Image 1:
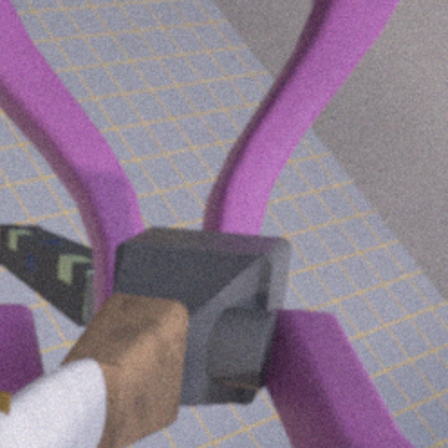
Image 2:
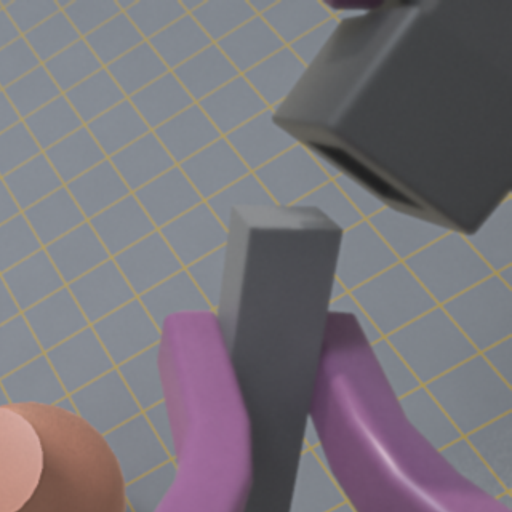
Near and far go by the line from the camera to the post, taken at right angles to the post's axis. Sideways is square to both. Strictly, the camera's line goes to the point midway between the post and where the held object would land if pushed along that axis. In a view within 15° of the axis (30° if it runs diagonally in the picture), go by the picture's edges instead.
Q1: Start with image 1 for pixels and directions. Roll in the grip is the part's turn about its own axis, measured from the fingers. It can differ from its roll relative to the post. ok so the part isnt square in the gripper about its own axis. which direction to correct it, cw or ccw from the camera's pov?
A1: cw

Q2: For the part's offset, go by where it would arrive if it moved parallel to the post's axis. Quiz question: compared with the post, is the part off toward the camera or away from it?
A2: Toward it

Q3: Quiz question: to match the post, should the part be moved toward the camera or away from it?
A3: Away from it

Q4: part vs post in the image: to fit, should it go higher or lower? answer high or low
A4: low

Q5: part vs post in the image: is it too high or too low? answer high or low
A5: high

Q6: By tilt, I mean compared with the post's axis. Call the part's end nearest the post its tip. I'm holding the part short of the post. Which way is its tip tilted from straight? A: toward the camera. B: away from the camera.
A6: B

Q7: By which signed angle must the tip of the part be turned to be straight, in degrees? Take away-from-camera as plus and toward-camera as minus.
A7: -27.5°

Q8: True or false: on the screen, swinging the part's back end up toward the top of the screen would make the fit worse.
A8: False
